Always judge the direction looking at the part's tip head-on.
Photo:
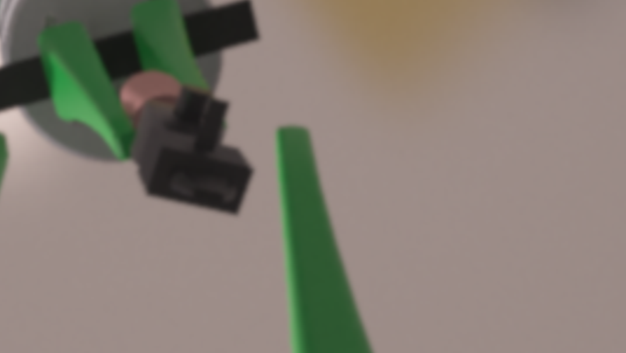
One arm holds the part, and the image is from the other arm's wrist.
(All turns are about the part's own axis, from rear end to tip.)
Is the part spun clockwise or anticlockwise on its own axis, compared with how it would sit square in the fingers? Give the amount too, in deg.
clockwise, 31 degrees
